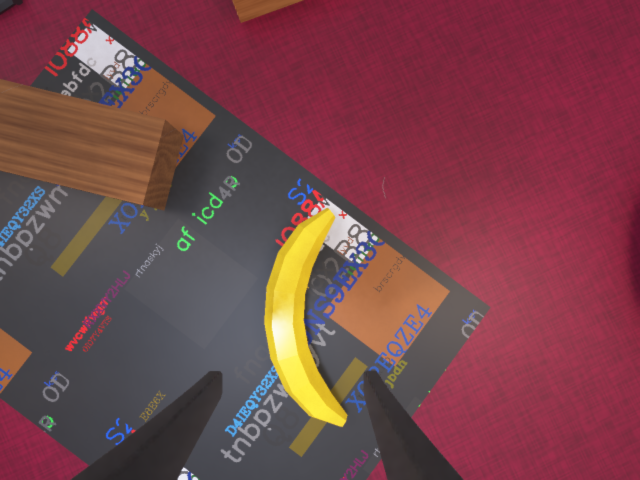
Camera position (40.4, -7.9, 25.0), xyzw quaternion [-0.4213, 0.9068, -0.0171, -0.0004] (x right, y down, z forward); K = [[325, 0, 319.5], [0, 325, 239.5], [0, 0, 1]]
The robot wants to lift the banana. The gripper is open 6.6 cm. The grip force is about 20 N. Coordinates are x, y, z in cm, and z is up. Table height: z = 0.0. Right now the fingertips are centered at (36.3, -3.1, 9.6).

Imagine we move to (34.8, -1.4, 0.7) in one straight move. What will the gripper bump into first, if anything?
Nothing
